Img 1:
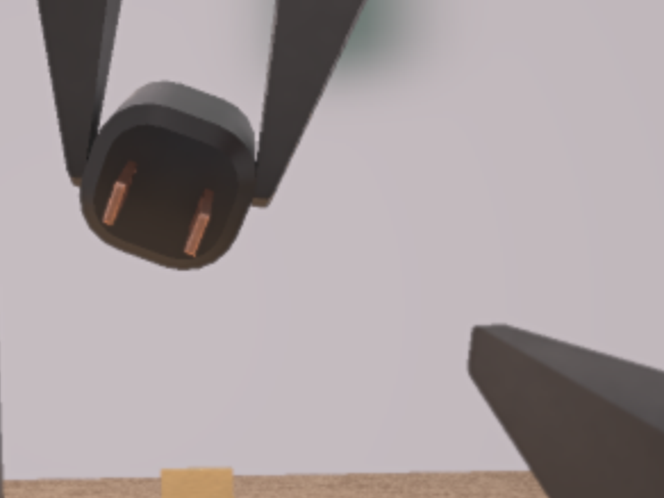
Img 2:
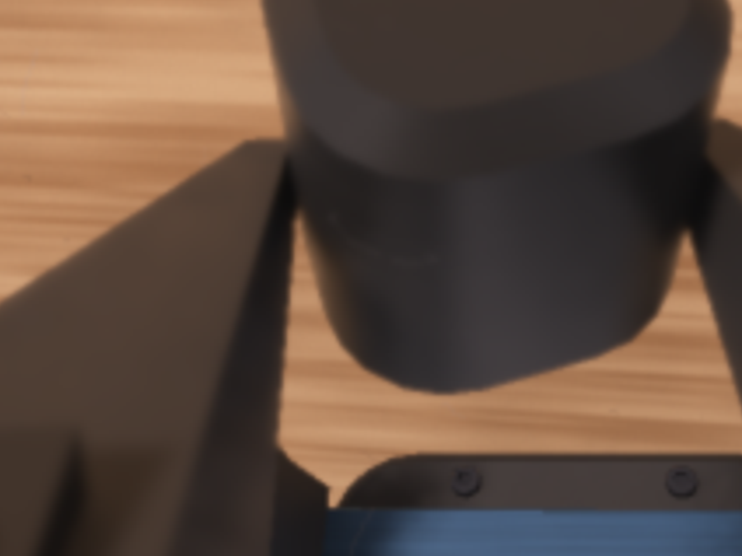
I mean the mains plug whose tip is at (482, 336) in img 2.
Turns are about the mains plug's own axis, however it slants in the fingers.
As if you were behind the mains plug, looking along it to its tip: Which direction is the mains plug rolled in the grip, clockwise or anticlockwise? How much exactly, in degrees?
14° anticlockwise

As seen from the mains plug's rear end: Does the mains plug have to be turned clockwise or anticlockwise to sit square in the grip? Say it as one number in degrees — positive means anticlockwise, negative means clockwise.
-14

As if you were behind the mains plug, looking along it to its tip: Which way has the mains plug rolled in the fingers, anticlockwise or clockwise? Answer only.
Anticlockwise
